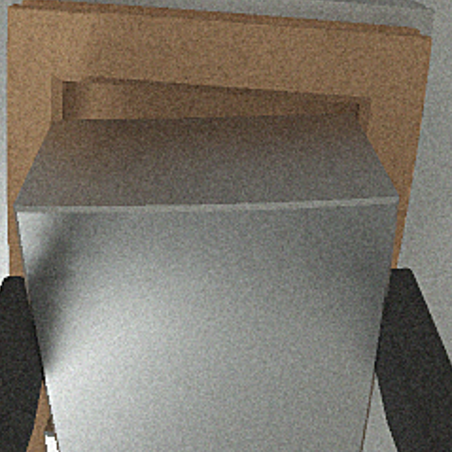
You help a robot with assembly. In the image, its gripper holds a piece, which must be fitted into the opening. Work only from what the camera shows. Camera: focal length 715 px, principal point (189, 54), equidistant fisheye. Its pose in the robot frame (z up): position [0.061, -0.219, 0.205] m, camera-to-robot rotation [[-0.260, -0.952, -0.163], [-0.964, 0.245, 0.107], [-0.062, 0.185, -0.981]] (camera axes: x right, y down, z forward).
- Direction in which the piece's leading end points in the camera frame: [0.01, -0.30, 0.96]
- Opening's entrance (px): (199, 233)
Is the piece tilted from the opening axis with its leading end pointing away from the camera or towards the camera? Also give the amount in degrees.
Towards, 6 degrees
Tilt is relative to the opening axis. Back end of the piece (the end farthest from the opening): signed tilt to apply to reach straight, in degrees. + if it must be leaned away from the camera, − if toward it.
-6°
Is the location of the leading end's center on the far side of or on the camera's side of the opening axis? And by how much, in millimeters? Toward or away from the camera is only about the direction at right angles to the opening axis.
0 mm
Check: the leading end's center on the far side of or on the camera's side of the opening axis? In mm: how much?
0 mm
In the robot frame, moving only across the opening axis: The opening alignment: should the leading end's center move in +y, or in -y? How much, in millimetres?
+y, 2 mm
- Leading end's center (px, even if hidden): (206, 244)
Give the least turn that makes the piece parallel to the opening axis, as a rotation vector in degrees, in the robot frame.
[-1, 7, 0]
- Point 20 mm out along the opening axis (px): (194, 277)
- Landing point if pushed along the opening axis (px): (207, 234)
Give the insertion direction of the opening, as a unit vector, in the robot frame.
[0.00, 0.00, -1.00]
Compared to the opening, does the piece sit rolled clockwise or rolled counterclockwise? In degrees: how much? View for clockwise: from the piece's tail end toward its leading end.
Counterclockwise, 5 degrees
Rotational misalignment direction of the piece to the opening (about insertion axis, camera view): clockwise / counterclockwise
counterclockwise
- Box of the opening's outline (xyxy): [59, 82, 361, 359]
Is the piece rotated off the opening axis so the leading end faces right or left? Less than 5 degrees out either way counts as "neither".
neither
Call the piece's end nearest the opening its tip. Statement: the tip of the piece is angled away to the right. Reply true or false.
false
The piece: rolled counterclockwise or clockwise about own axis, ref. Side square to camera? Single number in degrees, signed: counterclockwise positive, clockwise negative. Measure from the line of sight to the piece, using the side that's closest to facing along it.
0
